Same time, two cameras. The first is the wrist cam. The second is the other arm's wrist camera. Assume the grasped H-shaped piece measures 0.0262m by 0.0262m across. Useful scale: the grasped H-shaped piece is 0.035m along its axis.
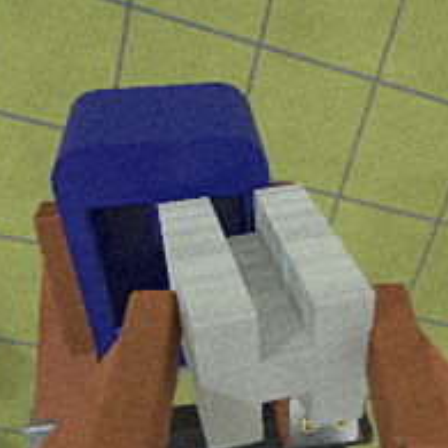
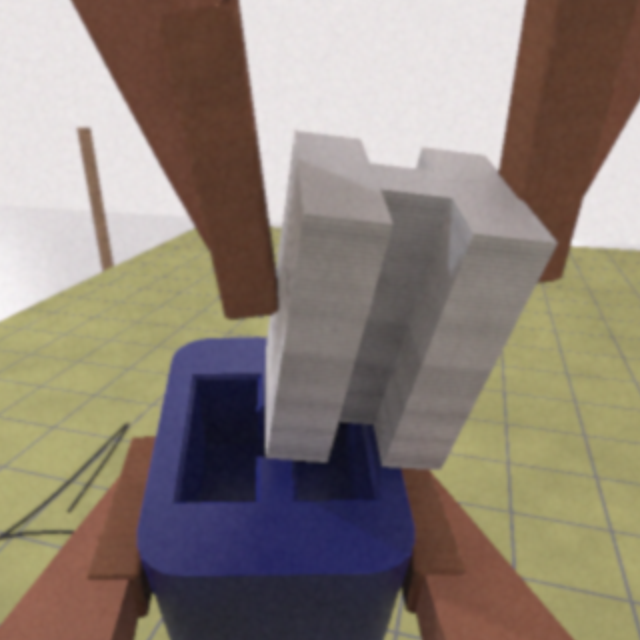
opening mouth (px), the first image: (177, 268)
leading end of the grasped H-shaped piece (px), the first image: (235, 254)
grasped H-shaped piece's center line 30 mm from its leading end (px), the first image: (278, 356)
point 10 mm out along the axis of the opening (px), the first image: (178, 298)
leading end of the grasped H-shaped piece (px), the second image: (345, 404)
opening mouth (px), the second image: (275, 429)
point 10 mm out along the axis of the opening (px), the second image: (275, 381)
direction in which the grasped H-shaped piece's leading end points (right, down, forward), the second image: [-0.12, 0.69, 0.72]
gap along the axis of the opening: 2.2 mm
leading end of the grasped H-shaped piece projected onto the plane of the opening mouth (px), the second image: (344, 414)
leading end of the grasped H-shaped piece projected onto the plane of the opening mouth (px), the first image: (234, 248)

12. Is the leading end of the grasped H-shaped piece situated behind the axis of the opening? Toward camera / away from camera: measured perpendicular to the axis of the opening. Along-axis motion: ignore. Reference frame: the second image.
yes

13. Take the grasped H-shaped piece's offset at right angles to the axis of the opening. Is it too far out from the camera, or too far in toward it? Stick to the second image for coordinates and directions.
Too far out from the camera, 4.4 mm.

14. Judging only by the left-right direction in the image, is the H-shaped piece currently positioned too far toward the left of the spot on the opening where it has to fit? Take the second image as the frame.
No

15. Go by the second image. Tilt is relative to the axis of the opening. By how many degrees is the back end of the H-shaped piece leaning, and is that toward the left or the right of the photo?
7°, toward the right.
